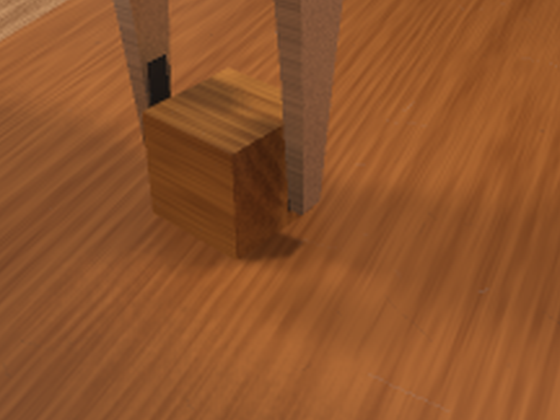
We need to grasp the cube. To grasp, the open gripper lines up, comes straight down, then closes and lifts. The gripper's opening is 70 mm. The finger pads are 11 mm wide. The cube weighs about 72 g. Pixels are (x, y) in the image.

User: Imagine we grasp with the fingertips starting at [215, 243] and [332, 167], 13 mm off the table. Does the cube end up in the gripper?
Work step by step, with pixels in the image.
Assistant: Way in: clear.
The fingers overlap it by 37 mm from their tips.
Width at the pads: 48 mm
Once gripped, the pads press on it head-on.
Weight: about 72 g
Center of mass: [232, 160], 23 mm horizontally from the middle of where it's gripped
The pads can hold that.
Answer: Yes.
